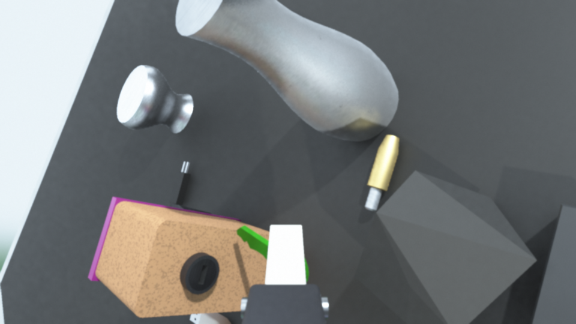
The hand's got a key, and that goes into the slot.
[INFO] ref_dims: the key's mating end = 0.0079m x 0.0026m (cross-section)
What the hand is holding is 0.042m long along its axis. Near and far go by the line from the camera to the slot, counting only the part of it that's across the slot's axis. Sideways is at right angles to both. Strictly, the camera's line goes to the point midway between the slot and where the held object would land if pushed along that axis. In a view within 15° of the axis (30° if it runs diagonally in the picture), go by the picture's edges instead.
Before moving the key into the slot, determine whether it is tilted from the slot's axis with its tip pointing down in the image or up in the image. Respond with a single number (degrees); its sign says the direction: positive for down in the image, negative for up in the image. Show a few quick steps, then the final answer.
Tip at (239, 231)
30 mm back along its center line: (283, 261)
If it were straight, that would be at (285, 248)
The difference has a component of 12.3 px down in the image
At about 2.56 px/mm, that's 12.3 / 2.56 = 4.8 mm
Its rear end leans asin(4.8 / 30) = 9° that way, so its tip points up in the image
=> -9

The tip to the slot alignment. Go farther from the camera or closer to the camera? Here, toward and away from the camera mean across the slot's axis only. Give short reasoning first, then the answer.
Tip at (239, 231), slot at (203, 274)
Gap along the axis ≈ 2.5 mm
Pushed straight in, it lands at (235, 229)
Its miss has a component of 9.4 px farther from the camera
Scale that way ≈ 1.72 px/mm
Offset = 9.4 / 1.72 = 5.5 mm
=> Closer

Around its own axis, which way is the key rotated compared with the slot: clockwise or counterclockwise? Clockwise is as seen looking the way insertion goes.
Counterclockwise

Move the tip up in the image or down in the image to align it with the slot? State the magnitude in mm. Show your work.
Tip at (239, 231), slot at (203, 274)
Gap along the axis ≈ 2.5 mm
Pushed straight in, it lands at (235, 229)
Its miss has a component of 54.4 px up in the image
Scale that way ≈ 2.33 px/mm
Offset = 54.4 / 2.33 = 23.3 mm
=> Down, 23.3 mm

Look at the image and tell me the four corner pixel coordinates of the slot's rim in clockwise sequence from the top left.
(202, 265), (208, 265), (203, 284), (197, 284)

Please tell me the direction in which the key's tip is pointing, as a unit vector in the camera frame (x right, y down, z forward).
[-0.69, -0.27, 0.67]

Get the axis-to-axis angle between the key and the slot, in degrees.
11 deg
